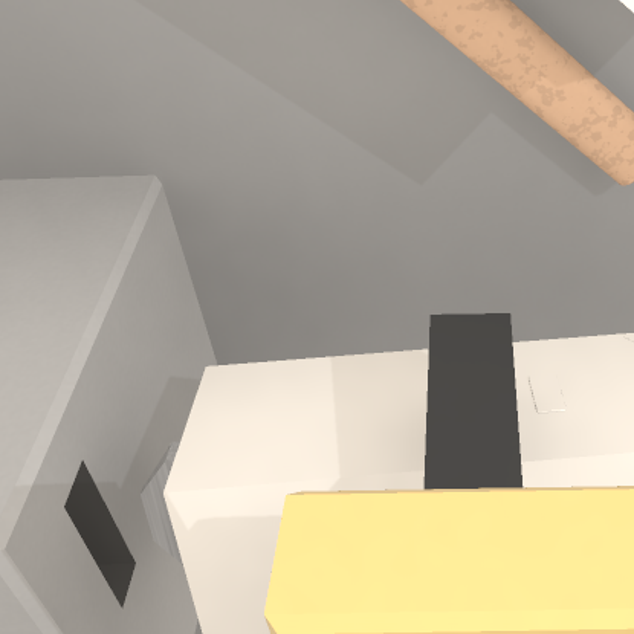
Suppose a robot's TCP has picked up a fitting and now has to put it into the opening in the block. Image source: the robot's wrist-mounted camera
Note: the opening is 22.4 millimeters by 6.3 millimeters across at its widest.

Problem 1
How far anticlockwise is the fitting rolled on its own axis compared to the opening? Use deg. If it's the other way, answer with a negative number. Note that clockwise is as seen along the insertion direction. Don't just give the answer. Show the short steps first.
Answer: Across its tip, its midline runs from [141, 490] to [155, 537]
Matched to the opening, that would run from [140, 495] to [156, 531]
So it's rolled about 12° clockwise
Answer: -12
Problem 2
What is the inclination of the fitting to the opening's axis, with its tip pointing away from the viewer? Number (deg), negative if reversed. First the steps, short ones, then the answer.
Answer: If it were straight, the fitting would be seen about 70° from end-on
It's seen about 72° from end-on
Its back end leans 72 - 70 = 2° away from the viewer, so its tip points toward the viewer
Answer: -2
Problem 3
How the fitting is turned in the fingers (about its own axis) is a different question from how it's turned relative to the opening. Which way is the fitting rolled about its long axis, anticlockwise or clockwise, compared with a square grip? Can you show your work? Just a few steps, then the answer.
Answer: Across its tip, its midline runs from [141, 490] to [155, 537]
Square in the fingers, that would run from [140, 495] to [156, 531]
So it's rolled about 12° clockwise
Answer: clockwise
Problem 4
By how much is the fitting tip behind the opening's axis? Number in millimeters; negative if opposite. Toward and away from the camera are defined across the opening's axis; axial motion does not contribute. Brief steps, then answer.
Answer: Tip at [148, 514], opening at [103, 537]
Gap along the axis ≈ 3.1 mm
Pushed straight in, it lands at [124, 515]
Its miss has a component of 19.3 px away from the viewer
Scale that way ≈ 3.24 px/mm
Offset = 19.3 / 3.24 = 6.0 mm
Answer: 6.0
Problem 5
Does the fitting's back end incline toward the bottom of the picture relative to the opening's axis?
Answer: no
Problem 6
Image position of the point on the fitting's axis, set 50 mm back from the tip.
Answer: [535, 480]
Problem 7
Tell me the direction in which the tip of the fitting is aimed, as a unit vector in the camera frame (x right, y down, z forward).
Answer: [-1.00, 0.07, -0.05]
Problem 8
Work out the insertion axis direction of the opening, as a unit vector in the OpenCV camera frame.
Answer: [-1.00, 0.03, -0.01]
